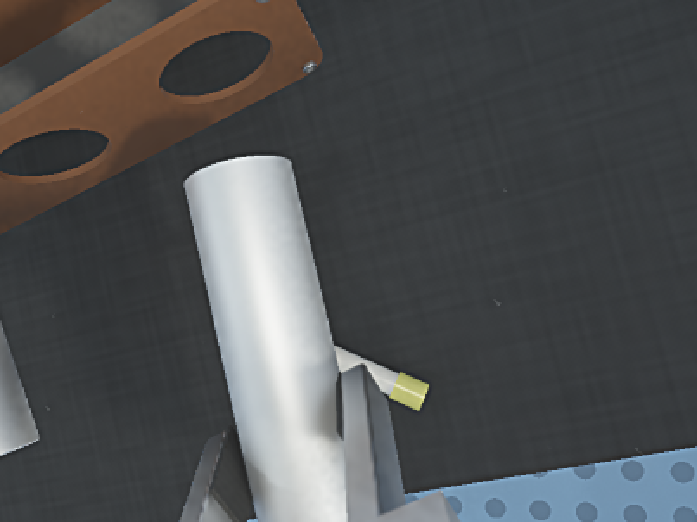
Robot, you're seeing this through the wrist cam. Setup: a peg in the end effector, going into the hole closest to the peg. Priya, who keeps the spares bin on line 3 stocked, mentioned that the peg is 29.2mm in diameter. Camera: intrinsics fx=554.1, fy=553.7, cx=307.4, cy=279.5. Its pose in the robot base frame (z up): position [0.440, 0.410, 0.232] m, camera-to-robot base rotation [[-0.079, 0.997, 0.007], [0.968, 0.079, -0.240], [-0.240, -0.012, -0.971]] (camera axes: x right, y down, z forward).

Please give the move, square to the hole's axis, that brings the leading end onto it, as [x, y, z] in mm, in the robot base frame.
[-2.5, 4.9, -0.2]
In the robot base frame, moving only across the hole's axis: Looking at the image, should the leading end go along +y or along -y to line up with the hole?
+y
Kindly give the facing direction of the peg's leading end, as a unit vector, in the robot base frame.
[-0.95, -0.31, -0.01]
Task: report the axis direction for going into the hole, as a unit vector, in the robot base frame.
[-0.89, -0.46, 0.00]
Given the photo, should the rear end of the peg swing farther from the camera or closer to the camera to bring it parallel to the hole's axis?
closer
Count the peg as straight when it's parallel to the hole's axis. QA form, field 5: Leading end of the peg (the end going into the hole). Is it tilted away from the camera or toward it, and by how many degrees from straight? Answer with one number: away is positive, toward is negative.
-2°
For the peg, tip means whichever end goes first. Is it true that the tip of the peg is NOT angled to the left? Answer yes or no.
yes
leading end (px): (238, 175)
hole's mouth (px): (217, 70)
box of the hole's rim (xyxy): [159, 30, 273, 103]
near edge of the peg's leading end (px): (230, 159)
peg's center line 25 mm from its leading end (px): (258, 265)
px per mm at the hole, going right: 3.7
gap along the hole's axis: 29.3 mm
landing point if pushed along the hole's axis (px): (200, 79)
